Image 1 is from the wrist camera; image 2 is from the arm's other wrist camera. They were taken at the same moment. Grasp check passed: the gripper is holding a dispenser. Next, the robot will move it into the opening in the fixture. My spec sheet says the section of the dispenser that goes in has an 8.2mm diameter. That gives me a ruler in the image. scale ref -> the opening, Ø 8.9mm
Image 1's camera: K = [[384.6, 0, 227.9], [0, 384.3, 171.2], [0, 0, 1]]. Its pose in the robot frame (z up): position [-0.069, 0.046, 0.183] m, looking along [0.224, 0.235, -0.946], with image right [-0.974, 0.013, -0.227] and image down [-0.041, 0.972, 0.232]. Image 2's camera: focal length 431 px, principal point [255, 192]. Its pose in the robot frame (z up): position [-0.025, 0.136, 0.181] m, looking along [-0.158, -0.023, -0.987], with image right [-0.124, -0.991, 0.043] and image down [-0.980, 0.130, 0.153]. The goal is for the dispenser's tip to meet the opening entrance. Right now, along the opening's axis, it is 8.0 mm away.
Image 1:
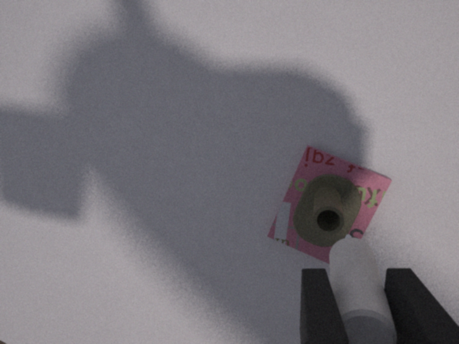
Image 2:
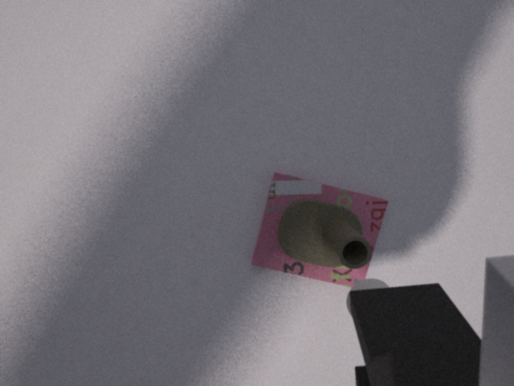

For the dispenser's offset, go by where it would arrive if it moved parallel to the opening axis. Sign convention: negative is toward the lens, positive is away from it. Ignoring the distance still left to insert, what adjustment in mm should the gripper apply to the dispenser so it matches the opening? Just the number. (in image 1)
-3.7
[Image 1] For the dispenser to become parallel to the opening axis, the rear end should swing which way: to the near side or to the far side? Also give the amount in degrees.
Near side, 1 deg
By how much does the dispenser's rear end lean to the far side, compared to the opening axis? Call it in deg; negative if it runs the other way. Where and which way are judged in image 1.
1
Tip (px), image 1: [348, 236]
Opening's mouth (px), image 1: [328, 220]
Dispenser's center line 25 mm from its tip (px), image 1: [353, 269]
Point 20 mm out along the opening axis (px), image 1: [329, 241]
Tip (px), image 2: [355, 280]
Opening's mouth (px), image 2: [355, 252]
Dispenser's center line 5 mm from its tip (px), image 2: [359, 286]
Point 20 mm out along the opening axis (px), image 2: [372, 271]
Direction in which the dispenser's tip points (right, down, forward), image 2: [-0.02, -0.15, 0.99]
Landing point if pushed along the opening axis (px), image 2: [349, 272]
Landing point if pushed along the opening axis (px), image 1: [346, 228]
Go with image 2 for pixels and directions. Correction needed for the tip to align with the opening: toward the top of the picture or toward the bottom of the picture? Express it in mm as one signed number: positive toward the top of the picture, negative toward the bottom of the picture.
7.3
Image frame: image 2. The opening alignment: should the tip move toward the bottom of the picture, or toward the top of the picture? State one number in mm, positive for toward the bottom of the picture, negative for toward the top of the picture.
-7.3
